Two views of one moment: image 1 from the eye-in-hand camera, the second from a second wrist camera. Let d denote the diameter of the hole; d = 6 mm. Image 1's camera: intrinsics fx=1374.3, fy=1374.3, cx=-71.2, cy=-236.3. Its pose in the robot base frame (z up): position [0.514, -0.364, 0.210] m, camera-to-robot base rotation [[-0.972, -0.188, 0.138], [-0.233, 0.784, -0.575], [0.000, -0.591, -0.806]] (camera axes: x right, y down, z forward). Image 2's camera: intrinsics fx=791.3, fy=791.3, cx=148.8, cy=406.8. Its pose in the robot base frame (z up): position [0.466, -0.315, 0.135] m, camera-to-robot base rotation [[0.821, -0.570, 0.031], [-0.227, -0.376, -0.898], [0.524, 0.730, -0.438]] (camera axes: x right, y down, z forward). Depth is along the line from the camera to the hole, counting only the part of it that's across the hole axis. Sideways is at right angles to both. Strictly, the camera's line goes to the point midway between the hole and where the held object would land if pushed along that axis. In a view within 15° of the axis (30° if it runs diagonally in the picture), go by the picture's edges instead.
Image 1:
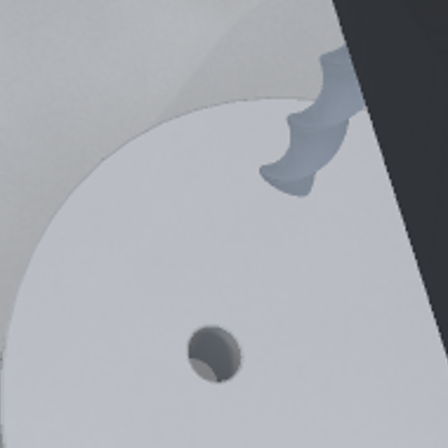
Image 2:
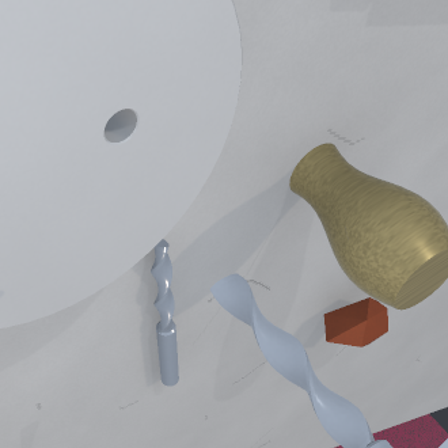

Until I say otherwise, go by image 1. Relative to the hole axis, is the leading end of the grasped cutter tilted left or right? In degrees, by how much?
0°
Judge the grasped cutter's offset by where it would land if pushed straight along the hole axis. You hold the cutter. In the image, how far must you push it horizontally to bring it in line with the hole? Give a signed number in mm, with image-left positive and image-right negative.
+4 mm
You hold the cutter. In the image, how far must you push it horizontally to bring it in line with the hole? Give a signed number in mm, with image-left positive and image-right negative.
+4 mm
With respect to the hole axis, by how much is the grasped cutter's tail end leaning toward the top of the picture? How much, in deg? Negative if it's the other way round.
0
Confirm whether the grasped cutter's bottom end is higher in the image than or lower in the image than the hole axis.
higher
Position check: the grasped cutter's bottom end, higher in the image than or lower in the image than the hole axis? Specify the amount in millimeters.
higher, 10 mm
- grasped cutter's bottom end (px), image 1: (284, 180)
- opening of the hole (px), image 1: (215, 353)
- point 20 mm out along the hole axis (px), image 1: (248, 304)
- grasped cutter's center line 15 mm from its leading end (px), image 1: (318, 124)
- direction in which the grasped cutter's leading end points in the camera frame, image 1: [0.00, 0.59, 0.81]
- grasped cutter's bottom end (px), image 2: (224, 282)
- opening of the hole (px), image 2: (121, 127)
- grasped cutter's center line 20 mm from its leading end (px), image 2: (303, 374)
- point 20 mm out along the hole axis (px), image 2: (191, 205)
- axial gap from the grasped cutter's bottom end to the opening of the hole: 28 mm
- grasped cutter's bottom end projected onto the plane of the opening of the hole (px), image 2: (132, 174)
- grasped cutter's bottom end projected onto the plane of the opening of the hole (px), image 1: (235, 262)
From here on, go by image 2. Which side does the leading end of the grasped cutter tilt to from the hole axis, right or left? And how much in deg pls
0°
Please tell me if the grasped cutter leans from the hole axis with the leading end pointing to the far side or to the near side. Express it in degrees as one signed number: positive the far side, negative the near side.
0
